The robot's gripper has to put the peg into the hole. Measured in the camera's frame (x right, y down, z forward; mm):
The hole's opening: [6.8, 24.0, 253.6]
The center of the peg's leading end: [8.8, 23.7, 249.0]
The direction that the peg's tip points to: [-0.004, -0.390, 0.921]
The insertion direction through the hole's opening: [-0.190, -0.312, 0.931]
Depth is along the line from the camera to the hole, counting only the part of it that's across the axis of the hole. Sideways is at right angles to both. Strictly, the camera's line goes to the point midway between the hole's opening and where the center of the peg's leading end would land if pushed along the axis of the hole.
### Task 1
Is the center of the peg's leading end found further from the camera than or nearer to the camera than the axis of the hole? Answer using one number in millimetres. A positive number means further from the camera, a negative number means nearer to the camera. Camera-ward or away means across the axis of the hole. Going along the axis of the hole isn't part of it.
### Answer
-1.1
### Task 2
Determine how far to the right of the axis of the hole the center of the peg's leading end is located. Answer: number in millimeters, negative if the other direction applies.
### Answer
+1.8
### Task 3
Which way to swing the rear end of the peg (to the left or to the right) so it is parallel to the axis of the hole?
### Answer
Right
